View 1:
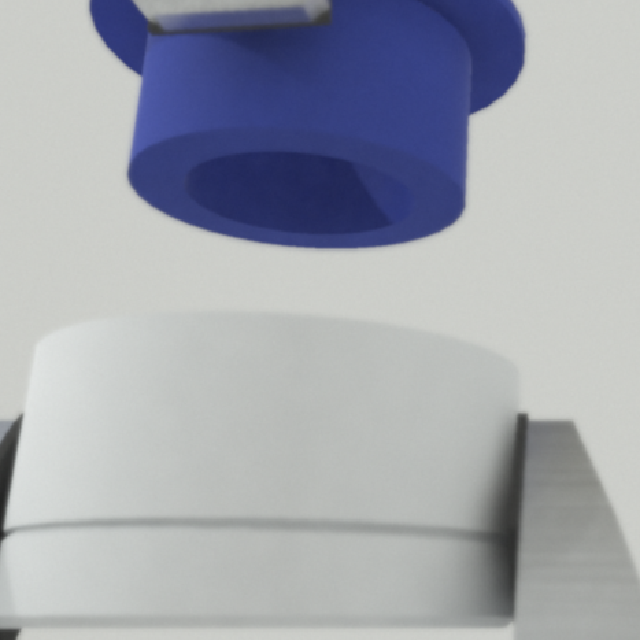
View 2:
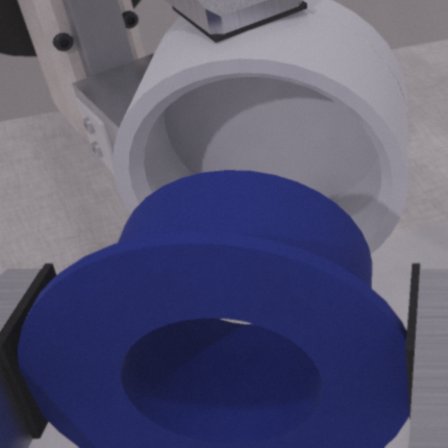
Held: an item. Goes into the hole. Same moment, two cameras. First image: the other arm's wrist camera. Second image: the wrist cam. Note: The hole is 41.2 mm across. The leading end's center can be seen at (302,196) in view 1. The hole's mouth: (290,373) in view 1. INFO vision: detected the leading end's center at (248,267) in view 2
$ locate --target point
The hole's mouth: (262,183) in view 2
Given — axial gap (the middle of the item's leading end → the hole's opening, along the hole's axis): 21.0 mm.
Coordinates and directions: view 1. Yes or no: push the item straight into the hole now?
Yes. It's lined up and straight, so slide it straight in.
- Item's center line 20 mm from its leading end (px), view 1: (316,45)
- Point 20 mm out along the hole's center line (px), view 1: (306,202)
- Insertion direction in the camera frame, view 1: [0.00, 0.94, -0.34]
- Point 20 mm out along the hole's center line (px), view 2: (244,266)
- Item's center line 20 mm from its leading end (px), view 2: (224,374)
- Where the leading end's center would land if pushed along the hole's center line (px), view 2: (266,179)
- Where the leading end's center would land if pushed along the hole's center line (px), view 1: (285,374)
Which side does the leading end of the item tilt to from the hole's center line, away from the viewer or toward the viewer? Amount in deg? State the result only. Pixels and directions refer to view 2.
0.0°
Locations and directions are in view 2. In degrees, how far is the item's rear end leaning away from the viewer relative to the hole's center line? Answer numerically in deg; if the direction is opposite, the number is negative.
0.0
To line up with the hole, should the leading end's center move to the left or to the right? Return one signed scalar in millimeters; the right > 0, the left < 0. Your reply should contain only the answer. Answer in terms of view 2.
-1
